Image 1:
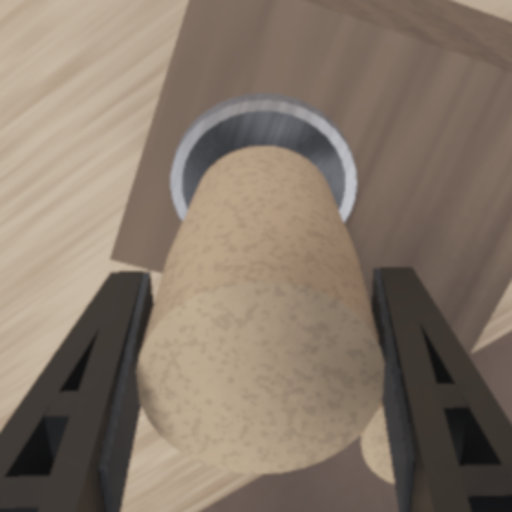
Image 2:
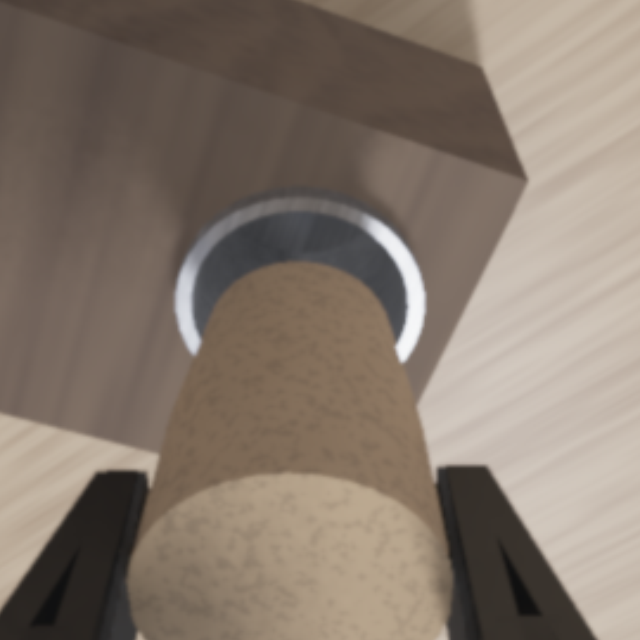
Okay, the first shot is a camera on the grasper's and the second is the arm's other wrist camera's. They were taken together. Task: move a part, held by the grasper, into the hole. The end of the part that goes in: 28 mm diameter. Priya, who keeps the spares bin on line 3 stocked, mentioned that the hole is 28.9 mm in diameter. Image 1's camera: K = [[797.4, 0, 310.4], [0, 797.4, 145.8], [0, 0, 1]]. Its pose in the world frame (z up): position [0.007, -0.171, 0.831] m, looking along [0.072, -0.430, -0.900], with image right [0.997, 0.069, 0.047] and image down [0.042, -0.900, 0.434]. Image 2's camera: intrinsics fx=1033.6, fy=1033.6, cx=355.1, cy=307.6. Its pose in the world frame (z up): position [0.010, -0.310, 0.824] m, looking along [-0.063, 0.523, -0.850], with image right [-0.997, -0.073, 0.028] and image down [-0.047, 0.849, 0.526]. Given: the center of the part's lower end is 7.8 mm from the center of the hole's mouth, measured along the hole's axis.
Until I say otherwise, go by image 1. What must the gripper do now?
It's lined up and straight, so guide it straight in.
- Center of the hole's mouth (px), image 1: (264, 186)
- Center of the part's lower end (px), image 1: (264, 208)
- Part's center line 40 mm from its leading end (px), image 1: (261, 373)
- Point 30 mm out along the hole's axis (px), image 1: (262, 287)
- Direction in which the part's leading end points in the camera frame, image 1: [-0.05, -0.43, 0.90]
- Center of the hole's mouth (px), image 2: (300, 309)
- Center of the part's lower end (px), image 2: (299, 341)
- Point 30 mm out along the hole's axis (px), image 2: (295, 456)
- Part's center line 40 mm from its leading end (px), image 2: (291, 582)
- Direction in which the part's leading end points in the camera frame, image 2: [-0.03, -0.53, 0.85]
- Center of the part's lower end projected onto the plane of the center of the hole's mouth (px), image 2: (300, 309)
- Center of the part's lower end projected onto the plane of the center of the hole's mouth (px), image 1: (264, 186)
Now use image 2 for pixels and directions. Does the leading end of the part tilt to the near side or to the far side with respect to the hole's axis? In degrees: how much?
0°
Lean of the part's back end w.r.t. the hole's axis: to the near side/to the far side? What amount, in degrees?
0°
